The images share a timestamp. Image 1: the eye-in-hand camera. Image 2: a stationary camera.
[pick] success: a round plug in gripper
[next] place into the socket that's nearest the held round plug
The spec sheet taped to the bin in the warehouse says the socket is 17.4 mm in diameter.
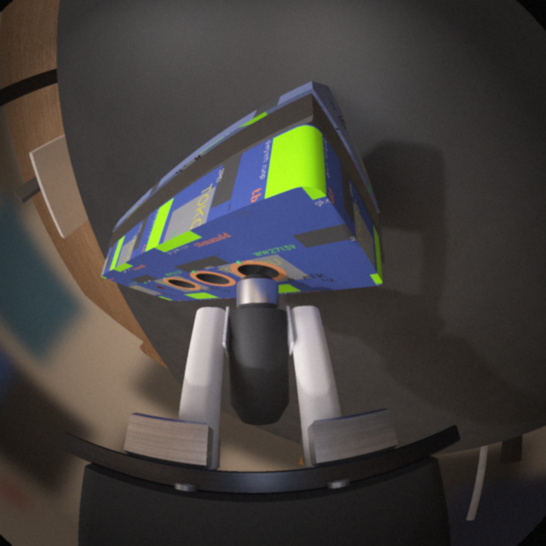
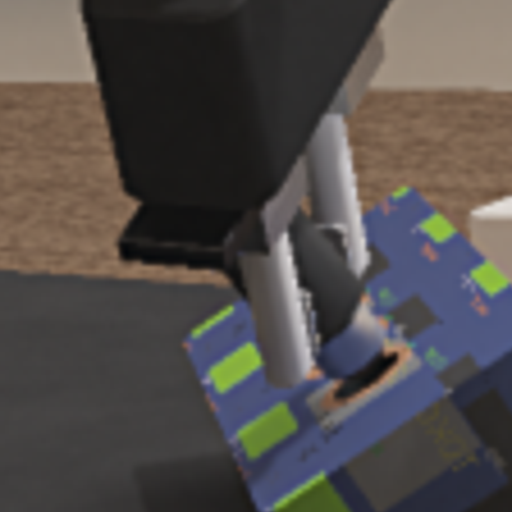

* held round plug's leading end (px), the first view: (257, 278)
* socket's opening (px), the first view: (258, 272)
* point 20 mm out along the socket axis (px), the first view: (252, 320)
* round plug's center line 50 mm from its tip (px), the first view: (259, 406)
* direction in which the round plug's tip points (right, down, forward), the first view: [-0.02, -0.94, 0.33]
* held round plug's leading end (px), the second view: (362, 362)
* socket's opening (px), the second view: (365, 376)
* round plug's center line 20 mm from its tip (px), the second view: (307, 295)
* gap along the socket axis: 3 mm
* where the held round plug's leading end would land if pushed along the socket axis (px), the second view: (371, 374)
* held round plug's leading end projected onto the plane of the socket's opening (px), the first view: (258, 270)
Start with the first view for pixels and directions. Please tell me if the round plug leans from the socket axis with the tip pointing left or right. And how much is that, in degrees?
left, 7°
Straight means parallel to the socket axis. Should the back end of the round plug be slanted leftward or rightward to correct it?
It should be slanted leftward.
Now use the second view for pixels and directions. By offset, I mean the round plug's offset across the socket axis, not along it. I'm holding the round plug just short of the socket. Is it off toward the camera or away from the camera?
It's off toward the camera.
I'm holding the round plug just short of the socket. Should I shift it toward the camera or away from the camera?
I should shift it away from the camera.
